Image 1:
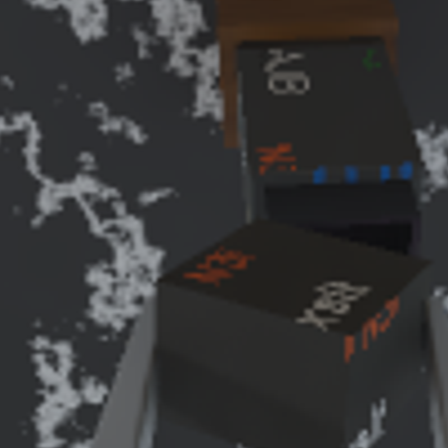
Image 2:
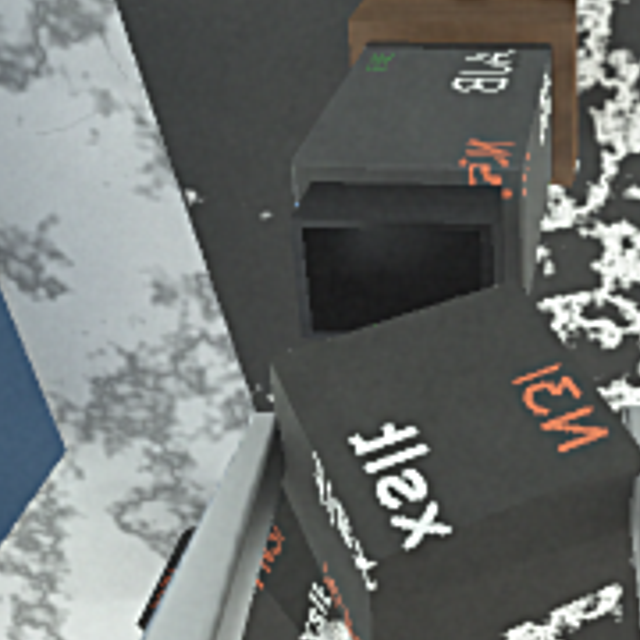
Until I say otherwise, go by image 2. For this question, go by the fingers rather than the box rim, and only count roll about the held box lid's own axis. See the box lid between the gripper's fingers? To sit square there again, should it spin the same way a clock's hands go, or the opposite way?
It should spin the opposite way to a clock's hands, by 4°.
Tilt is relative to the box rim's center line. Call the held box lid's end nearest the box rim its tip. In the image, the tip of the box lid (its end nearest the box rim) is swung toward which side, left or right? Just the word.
left
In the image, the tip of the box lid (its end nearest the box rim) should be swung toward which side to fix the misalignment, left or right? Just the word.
right
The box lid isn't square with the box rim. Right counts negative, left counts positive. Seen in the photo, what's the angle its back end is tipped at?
-36°
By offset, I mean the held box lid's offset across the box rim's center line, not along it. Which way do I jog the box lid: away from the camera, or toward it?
toward
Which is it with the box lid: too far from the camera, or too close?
Too far from the camera, 3.3 mm.
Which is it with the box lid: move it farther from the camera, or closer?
Move it closer to the camera, 3.3 mm.
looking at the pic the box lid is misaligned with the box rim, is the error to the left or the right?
to the right
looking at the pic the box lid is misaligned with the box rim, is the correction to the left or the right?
to the left
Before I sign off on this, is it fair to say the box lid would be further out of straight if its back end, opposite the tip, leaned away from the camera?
Yes
